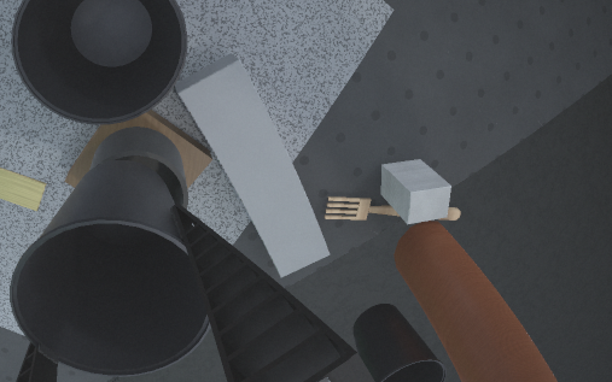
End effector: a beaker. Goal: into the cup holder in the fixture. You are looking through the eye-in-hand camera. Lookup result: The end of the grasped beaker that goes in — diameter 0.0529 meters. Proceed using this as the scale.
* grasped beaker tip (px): (122, 204)
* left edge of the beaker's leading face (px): (74, 201)
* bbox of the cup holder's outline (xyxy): [89, 155, 183, 239]
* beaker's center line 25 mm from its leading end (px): (119, 228)
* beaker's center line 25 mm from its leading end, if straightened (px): (119, 228)
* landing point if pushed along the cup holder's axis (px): (123, 192)

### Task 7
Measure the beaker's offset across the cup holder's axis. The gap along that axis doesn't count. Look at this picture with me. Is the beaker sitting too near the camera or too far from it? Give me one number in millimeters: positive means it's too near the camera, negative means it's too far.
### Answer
+4.0 mm

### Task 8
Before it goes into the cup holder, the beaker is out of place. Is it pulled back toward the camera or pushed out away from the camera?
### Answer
Pulled back

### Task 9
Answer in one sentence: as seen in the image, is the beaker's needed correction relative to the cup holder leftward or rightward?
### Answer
Its needed correction is rightward.

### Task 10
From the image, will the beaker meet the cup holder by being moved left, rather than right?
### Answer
No
